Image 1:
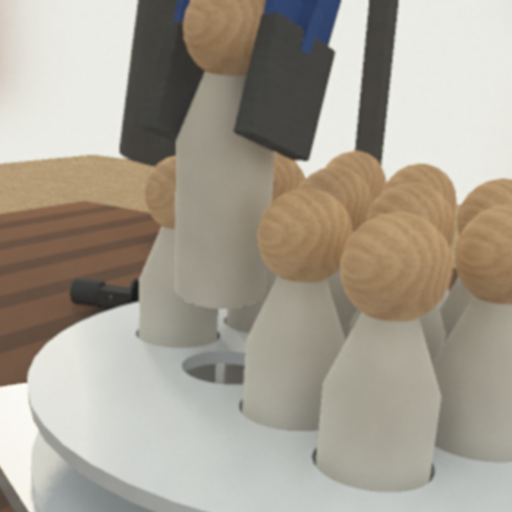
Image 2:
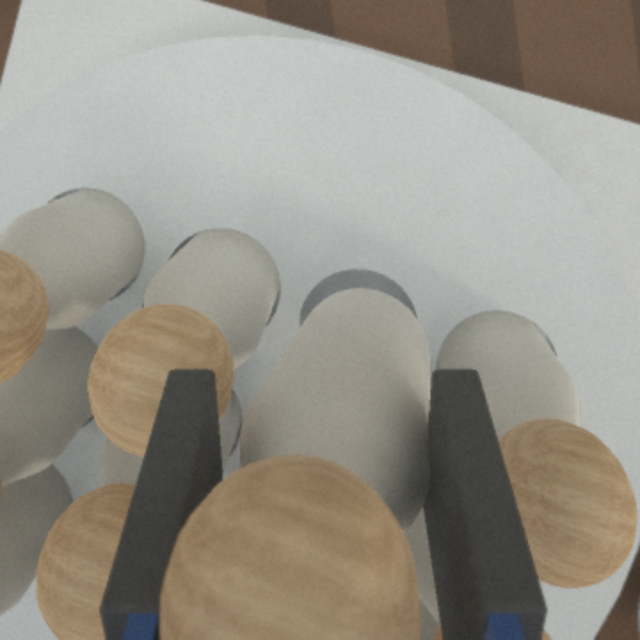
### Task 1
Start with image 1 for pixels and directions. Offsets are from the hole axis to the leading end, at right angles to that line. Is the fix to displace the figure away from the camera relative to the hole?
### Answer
Yes
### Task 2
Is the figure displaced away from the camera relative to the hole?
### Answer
No
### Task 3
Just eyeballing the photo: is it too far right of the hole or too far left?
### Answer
It's too far left.
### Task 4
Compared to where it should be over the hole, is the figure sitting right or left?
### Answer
left
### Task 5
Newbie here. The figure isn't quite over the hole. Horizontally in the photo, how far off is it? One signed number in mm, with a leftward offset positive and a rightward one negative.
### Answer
+3.7 mm
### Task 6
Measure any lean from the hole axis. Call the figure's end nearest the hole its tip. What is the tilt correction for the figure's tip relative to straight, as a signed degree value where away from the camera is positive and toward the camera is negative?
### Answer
-8°
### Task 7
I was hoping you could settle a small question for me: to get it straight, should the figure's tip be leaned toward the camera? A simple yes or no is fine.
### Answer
Yes
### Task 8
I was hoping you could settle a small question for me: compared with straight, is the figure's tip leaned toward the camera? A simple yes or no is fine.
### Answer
No
